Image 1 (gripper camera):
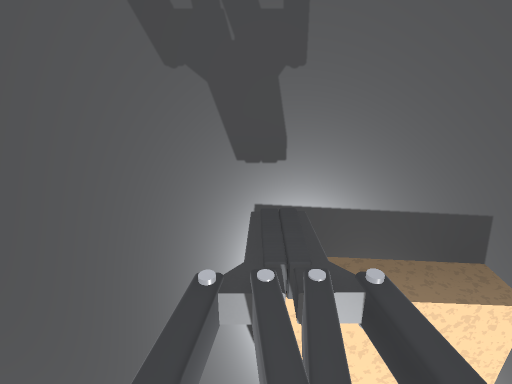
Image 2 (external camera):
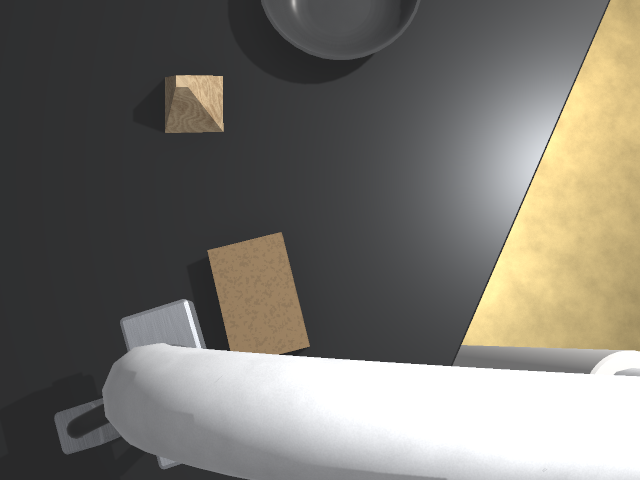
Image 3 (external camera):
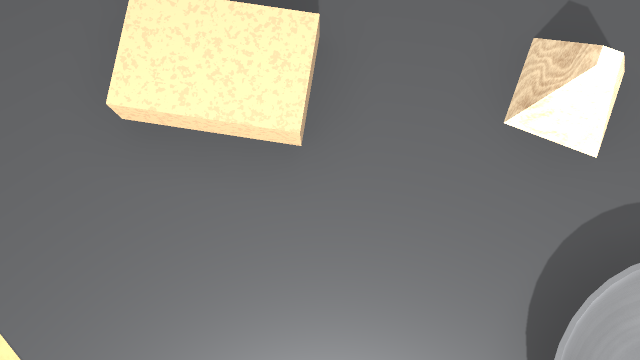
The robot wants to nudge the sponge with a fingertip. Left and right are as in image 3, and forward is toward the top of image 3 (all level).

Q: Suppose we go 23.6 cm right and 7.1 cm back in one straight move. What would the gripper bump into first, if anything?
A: The pyramid
